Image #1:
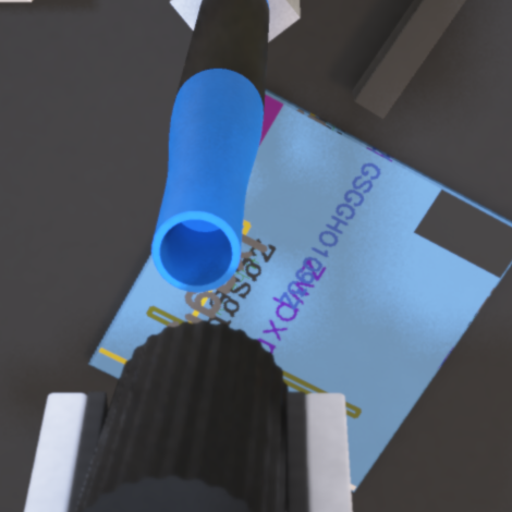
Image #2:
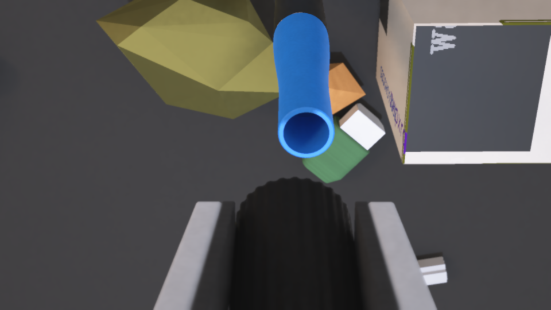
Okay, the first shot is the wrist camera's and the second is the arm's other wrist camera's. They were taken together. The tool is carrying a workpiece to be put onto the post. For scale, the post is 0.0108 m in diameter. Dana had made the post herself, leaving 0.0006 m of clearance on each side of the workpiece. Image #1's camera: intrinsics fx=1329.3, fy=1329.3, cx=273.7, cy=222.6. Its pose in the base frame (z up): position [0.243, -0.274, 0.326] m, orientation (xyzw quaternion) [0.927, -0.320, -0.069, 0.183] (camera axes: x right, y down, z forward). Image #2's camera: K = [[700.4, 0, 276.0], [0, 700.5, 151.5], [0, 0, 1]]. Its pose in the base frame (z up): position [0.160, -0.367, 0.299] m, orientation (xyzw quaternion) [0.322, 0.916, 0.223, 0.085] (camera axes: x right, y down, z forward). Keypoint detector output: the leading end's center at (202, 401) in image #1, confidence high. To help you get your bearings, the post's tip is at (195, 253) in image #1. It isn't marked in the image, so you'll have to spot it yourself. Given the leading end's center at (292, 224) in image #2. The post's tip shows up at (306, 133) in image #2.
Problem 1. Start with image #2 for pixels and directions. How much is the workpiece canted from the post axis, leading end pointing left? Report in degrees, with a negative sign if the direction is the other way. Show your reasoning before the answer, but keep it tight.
Leading end at (292, 224)
10 mm back along its center line: (294, 270)
If it were straight, that would be at (293, 265)
The difference has a component of 0.8 px right
At about 7.33 px/mm, that's 0.8 / 7.33 = 0.1 mm
Its tail end leans asin(0.1 / 10) = 1° that way, so its leading end points left
Answer: 1
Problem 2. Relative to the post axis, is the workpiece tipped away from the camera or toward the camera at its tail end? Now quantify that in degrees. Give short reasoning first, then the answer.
If it were straight, the workpiece would be seen about 34° from end-on
It's seen about 39° from end-on
Its tail end leans 39 - 34 = 5° away from the camera, so its leading end points toward the camera
Answer: 5° away
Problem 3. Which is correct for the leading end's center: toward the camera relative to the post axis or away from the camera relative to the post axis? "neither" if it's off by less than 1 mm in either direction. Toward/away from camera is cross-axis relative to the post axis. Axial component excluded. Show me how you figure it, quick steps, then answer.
Image #2: leading end at (292, 224), post at (306, 133)
Image #1: leading end at (202, 401), post at (195, 253)
Let g be the gap along the axis, d the offset away from image #2's camera, and s the offset to the right in image #2
s ≈ -2.8 mm
In image #2 it looks 13.4 mm out along the axis: 0.44 g + 0.9 d + 0.02 s = 13.4
In image #1 it looks 14.4 mm out along the axis: 0.41 g - 0.89 d + 0.19 s = 14.4
Solving: g = 33.4 mm, d = -1.4 mm
Answer: toward
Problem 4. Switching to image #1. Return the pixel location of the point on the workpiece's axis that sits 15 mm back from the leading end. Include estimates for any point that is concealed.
(189, 473)
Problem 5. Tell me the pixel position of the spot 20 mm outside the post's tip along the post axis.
(183, 328)
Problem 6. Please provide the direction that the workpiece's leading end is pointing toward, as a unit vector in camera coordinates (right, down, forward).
[0.03, -0.30, 0.95]
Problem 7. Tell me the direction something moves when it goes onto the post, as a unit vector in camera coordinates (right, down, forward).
[0.01, -0.38, 0.92]
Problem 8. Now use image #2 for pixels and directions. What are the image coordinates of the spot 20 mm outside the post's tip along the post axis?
(309, 186)
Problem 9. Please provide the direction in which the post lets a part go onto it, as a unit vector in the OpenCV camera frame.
[0.01, -0.46, 0.89]
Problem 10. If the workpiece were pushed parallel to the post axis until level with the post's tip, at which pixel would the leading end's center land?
(291, 127)
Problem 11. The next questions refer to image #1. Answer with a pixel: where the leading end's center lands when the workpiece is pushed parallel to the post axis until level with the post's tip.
(219, 262)
